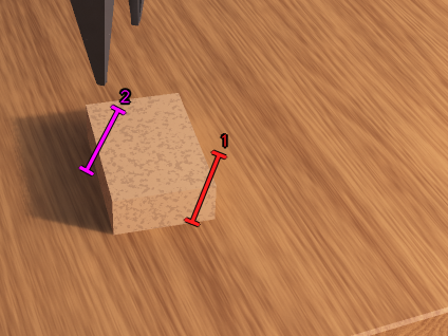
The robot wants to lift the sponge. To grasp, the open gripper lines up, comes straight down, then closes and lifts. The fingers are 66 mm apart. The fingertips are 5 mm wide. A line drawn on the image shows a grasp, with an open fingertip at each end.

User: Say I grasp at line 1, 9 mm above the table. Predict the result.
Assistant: It slips out as the fingers close.
